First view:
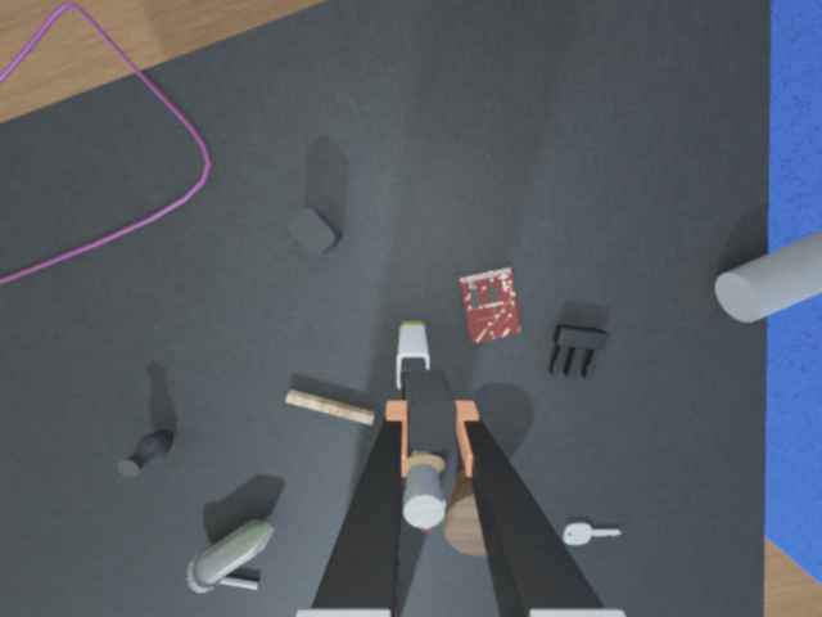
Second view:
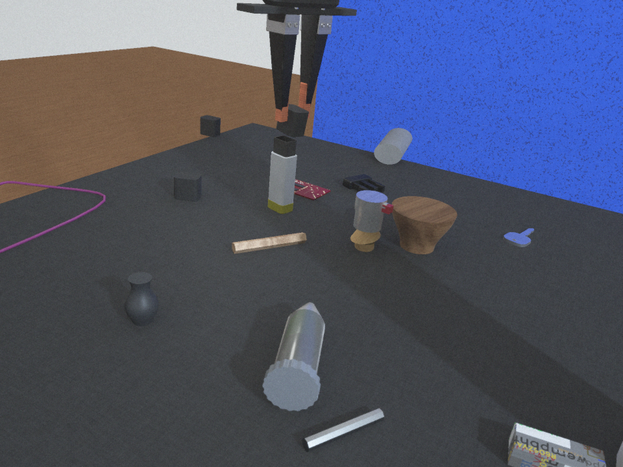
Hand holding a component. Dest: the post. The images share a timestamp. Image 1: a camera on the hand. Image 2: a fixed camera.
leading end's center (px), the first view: [425, 392]
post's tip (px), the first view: [413, 387]
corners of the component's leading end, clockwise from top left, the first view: [405, 370], [446, 368], [444, 412], [405, 414]
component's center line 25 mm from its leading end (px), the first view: [433, 427]
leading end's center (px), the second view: [289, 132]
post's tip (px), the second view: [285, 138]
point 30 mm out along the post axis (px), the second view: [287, 109]
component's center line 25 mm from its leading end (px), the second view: [294, 108]
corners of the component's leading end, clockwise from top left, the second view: [273, 128], [288, 127], [305, 136], [291, 137]
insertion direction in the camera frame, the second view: [-0.09, 0.89, 0.44]
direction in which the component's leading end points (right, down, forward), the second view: [-0.21, 0.87, 0.45]
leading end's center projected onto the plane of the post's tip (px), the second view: [289, 137]
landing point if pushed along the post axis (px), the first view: [425, 386]
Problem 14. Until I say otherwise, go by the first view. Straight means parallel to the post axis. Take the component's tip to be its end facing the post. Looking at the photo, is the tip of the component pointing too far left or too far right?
It's pointing too far left.
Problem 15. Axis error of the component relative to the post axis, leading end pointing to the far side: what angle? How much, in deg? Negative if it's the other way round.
-6
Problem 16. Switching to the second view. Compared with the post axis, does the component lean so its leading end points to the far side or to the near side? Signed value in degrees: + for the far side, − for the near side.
+1
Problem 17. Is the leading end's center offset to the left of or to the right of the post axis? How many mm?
right, 4.2 mm
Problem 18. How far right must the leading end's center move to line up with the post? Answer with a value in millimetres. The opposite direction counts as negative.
-4.2
